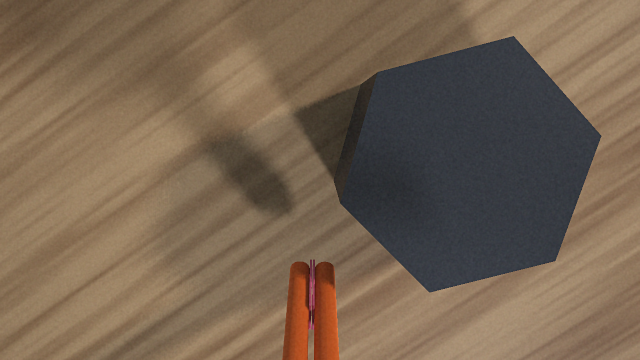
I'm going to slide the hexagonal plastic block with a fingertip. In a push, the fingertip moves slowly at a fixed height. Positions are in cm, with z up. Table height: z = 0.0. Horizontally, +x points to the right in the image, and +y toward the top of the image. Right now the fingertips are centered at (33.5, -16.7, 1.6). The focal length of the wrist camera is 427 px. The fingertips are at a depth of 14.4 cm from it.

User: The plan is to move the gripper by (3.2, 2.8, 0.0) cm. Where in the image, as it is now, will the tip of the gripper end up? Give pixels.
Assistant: (408, 187)

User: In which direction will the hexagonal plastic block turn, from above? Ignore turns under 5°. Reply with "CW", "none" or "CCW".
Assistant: none

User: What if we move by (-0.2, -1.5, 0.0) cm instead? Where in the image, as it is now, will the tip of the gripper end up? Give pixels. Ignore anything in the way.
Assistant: (305, 311)
